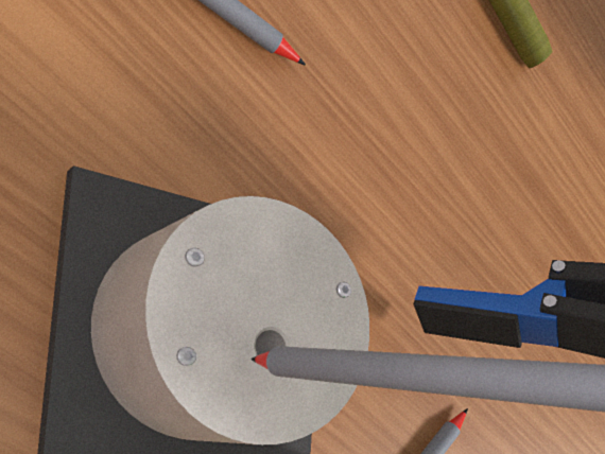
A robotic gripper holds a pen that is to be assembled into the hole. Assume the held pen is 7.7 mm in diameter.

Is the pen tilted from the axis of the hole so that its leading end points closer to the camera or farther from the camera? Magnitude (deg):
closer, 4°

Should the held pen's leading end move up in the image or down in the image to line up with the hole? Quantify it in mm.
up, 2.5 mm

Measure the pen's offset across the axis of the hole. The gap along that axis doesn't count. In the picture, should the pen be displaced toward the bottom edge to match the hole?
No

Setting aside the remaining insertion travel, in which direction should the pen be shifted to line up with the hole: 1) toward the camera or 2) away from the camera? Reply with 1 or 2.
2

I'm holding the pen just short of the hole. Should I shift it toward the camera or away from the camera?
I should shift it away from the camera.

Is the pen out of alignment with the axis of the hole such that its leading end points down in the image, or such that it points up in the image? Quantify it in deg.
up, 7°
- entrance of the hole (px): (272, 346)
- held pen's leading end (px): (252, 359)
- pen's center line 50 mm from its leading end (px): (382, 369)
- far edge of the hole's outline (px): (287, 344)
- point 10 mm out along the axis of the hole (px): (291, 344)
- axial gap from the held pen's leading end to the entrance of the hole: 1.1 mm
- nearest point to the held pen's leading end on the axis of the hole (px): (274, 346)
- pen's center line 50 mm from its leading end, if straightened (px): (367, 344)
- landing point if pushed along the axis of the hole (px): (250, 359)
